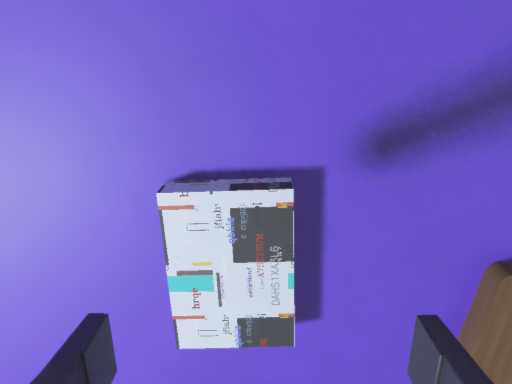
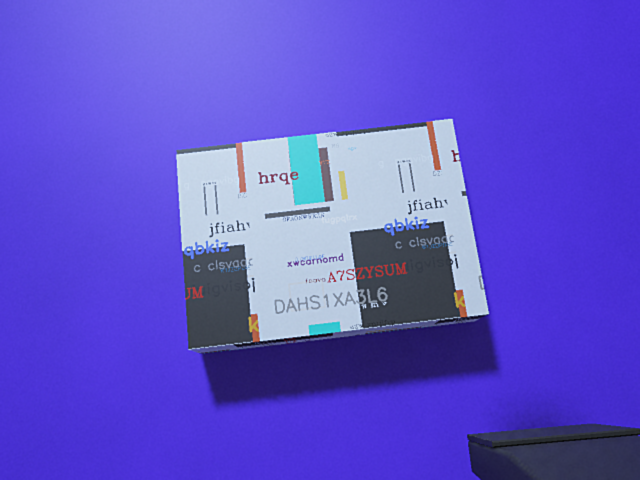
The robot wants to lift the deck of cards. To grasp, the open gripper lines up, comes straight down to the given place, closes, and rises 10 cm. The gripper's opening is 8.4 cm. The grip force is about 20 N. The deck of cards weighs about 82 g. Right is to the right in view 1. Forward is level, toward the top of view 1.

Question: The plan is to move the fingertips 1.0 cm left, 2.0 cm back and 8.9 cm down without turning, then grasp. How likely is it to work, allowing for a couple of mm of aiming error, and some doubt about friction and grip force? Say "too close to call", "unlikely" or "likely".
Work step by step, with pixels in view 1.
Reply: Open fingertips: [160, 254] and [323, 254]
Their height above the table: 0.9 cm
Way in: clear.
The fingers overlap it by 0.9 cm from their tips.
Width at the pads: 6.3 cm
Once gripped, the pads press on it head-on.
Weight: about 82 g
Center of mass: [231, 266], 0.7 cm horizontally from the middle of where it's gripped
The pads can hold that.
Answer: likely
